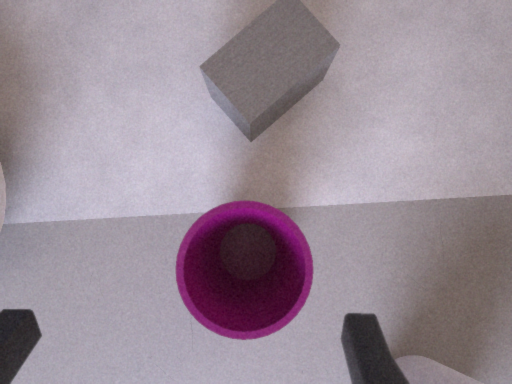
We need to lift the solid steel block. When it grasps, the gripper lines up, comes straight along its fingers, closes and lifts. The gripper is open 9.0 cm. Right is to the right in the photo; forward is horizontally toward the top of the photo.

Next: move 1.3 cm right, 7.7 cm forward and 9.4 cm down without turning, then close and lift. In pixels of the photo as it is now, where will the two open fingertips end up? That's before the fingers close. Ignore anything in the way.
(164, 133) and (323, 135)

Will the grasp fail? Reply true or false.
true

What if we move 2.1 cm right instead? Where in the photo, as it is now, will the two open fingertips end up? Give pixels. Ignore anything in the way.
(109, 322) and (412, 326)

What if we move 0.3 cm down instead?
(44, 319) and (339, 323)

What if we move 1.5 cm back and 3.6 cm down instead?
(91, 334) and (320, 337)
